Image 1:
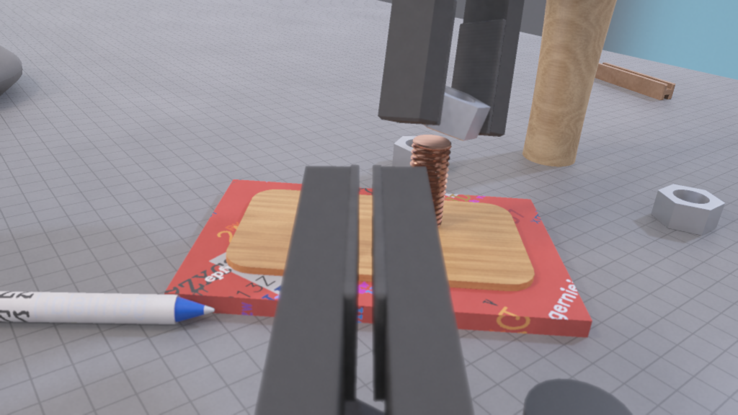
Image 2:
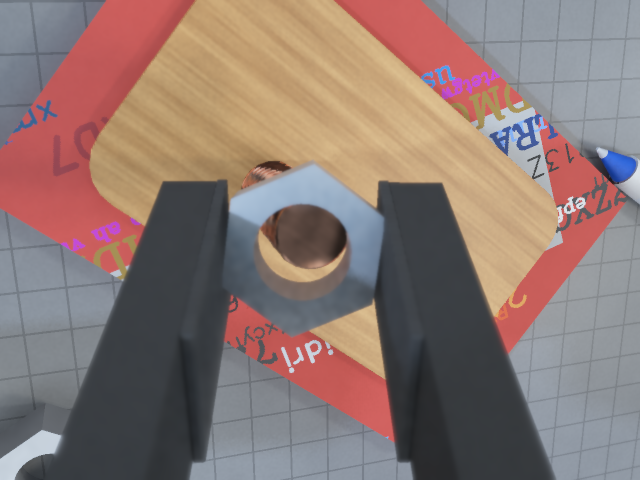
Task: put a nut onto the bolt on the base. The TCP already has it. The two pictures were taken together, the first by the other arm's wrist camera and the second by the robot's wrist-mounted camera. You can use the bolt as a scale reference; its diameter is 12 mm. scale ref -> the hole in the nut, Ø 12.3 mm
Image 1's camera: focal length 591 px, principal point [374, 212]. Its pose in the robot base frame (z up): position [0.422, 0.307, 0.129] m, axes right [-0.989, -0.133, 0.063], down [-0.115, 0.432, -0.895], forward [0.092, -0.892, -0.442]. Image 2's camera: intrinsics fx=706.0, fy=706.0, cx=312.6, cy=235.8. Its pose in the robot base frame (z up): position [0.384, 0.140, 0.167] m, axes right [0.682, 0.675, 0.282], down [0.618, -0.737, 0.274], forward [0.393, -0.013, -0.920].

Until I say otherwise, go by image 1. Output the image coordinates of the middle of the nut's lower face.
[441, 126]
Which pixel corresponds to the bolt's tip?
[432, 140]
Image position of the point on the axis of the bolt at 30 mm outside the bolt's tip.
[443, 37]
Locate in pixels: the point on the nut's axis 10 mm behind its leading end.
[455, 94]
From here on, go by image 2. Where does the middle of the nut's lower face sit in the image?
[302, 238]
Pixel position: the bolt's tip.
[314, 232]
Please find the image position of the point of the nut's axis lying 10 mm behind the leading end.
[302, 252]
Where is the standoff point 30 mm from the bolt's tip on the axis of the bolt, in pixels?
[393, 308]
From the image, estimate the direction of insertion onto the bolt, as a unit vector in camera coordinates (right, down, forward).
[-0.28, -0.27, 0.92]
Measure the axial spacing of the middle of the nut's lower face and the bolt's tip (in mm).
4.2
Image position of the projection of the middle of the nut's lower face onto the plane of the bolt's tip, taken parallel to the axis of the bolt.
[295, 230]
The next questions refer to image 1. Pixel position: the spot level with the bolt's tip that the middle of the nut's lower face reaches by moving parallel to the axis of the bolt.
[440, 139]
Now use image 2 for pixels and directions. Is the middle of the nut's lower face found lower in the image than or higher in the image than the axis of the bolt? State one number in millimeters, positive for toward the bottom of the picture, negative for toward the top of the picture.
-0.5
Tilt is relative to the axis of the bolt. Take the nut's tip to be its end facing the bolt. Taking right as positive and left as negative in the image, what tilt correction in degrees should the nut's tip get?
-15°
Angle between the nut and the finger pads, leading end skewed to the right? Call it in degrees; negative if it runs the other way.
0
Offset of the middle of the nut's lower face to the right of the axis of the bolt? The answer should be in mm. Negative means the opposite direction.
-2.9
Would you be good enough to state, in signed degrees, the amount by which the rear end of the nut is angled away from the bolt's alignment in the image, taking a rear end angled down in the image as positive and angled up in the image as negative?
-7°
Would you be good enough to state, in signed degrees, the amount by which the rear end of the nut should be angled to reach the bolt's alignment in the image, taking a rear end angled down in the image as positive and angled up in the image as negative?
+7°
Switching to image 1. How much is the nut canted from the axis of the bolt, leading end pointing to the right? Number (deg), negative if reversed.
-16
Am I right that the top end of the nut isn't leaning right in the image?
No
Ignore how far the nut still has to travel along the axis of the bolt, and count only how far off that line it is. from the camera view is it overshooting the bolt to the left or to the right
to the right
